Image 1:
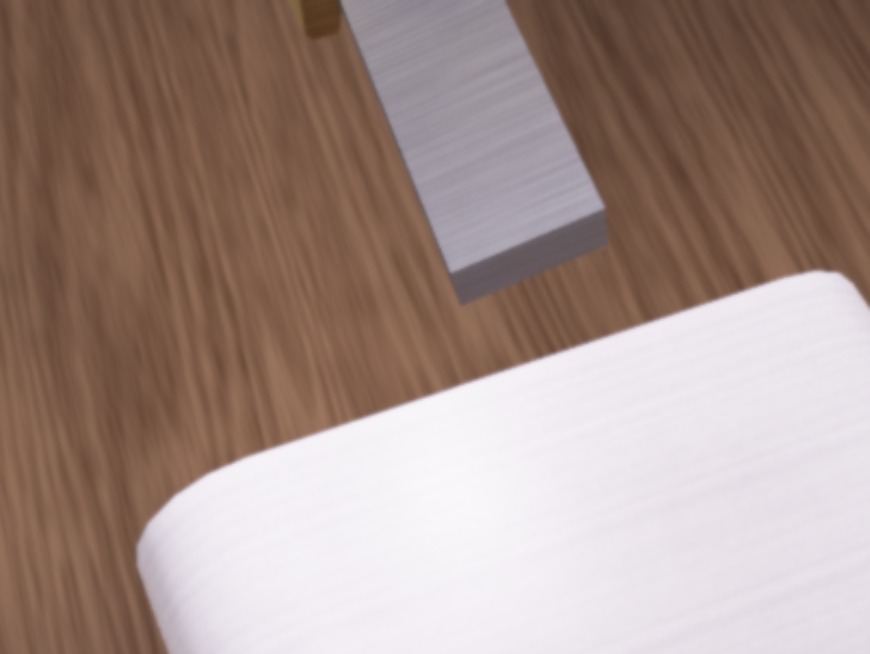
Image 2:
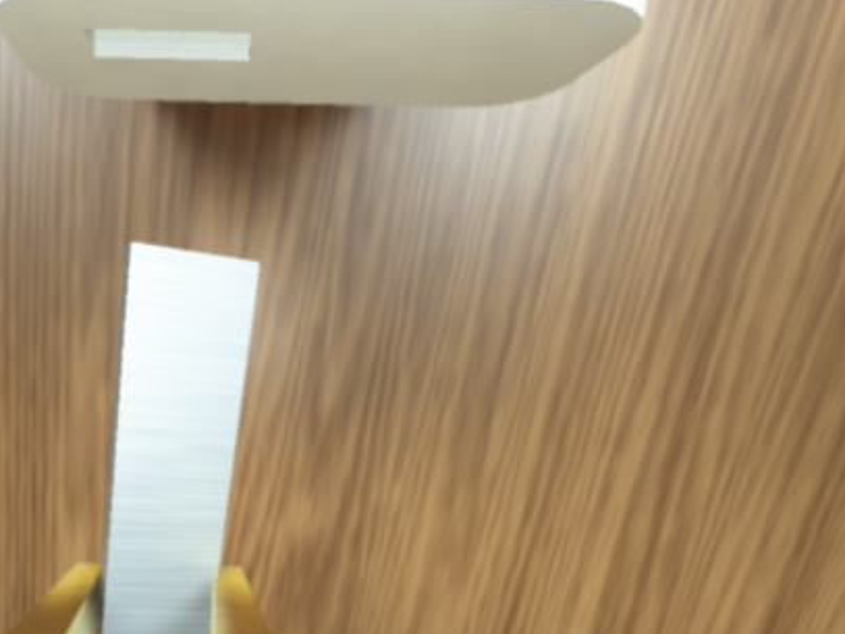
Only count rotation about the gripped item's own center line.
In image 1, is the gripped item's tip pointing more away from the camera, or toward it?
Toward
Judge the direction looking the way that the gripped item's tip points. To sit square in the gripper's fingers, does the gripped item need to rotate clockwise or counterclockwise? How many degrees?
Counterclockwise, 16°
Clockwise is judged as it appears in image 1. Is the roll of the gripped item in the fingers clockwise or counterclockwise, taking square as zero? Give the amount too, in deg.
Counterclockwise, 16°
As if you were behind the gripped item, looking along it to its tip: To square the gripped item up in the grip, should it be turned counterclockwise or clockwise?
Counterclockwise
